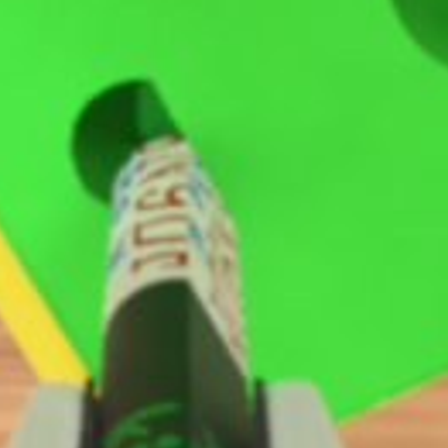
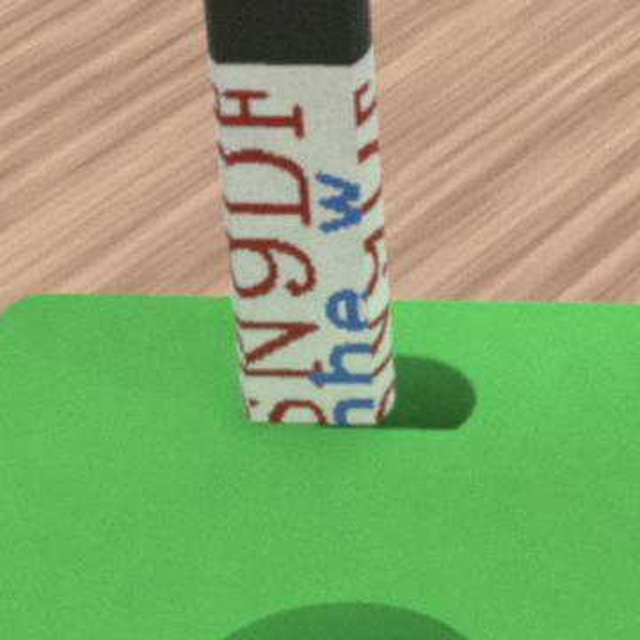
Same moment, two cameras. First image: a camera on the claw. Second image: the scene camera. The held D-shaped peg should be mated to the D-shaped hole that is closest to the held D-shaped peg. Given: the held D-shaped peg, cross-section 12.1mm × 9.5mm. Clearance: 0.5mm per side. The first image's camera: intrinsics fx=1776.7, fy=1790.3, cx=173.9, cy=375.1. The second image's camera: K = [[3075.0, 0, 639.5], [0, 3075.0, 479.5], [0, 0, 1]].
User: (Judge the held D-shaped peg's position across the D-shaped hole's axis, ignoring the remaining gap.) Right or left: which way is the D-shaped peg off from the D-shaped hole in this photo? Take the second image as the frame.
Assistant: It's off to the left.
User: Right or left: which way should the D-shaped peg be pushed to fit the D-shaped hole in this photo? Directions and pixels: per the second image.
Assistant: It should be pushed to the right.
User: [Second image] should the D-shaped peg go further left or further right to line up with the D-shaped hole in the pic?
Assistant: further right
